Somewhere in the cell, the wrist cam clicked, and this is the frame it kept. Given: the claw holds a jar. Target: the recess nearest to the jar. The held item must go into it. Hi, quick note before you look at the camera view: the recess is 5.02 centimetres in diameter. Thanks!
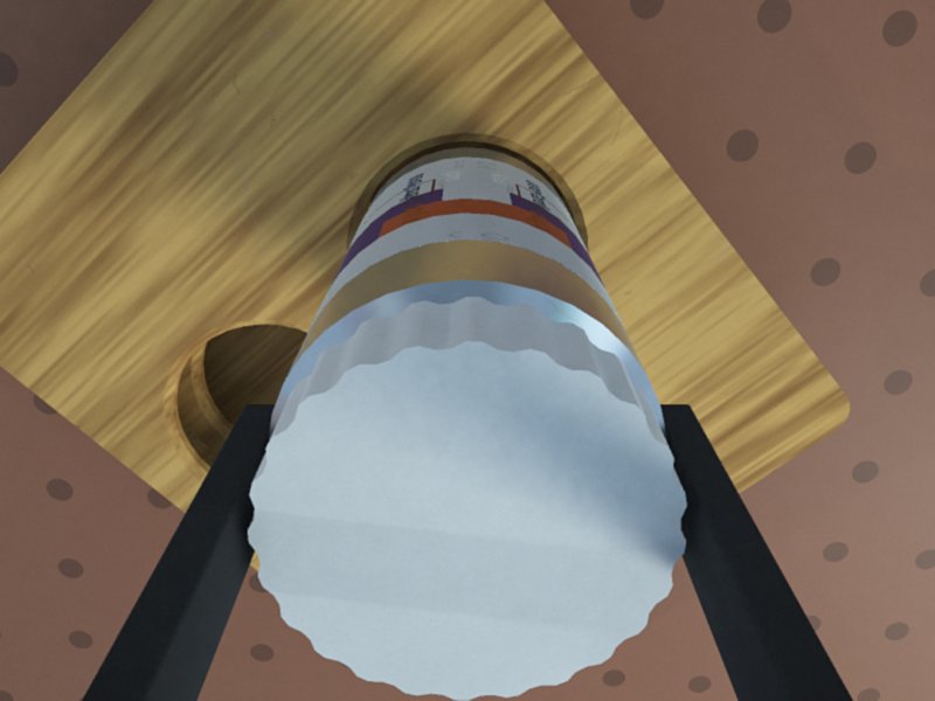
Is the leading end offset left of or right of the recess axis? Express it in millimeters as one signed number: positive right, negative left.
0.0
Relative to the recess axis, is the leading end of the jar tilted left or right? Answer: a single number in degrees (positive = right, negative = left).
+0.2
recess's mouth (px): (467, 256)
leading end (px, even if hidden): (467, 255)
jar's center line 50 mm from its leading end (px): (467, 346)
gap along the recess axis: 0.2 mm
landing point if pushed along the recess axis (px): (467, 255)
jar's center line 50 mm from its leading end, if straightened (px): (468, 346)
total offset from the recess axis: 0.3 mm
